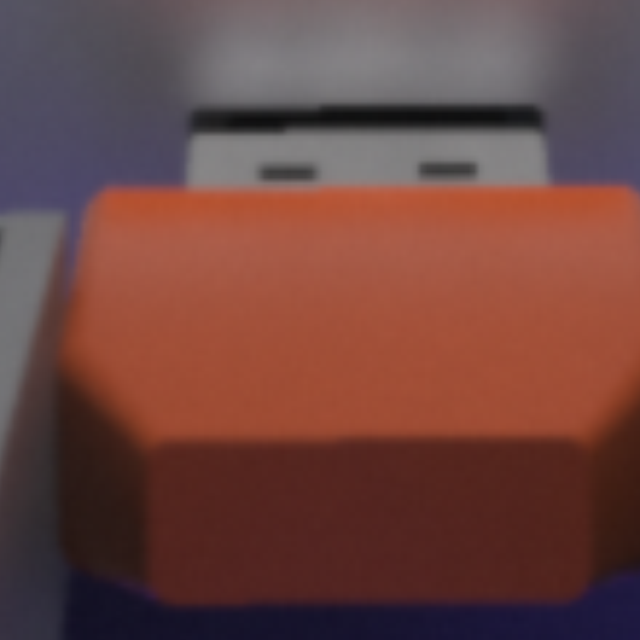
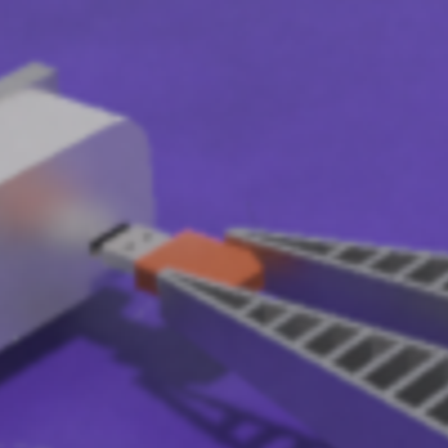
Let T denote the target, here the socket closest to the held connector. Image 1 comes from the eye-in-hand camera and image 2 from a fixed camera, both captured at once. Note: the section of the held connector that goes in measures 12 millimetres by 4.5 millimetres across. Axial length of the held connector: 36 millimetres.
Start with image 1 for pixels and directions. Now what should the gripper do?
It's lined up and straight, so guide it straight in.
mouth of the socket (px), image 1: (367, 172)
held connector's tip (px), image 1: (367, 194)
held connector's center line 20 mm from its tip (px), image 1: (368, 360)
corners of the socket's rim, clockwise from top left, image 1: (189, 106), (544, 104), (544, 237), (191, 239)
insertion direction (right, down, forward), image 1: [0.00, -0.21, 0.98]
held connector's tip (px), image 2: (119, 243)
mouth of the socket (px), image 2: (109, 240)
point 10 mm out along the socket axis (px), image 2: (144, 252)
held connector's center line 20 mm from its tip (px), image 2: (189, 269)
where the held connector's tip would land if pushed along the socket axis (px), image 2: (110, 240)
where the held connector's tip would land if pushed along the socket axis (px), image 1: (367, 173)
